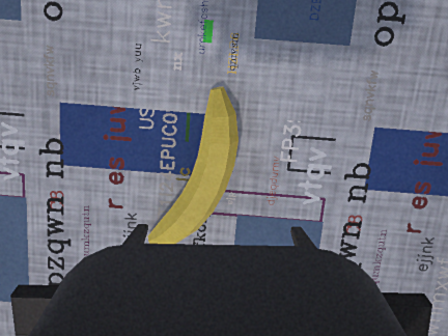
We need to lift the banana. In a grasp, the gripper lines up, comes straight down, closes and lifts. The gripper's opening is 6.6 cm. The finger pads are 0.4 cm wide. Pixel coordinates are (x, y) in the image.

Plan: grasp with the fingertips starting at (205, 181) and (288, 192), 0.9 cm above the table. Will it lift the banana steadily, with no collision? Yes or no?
No
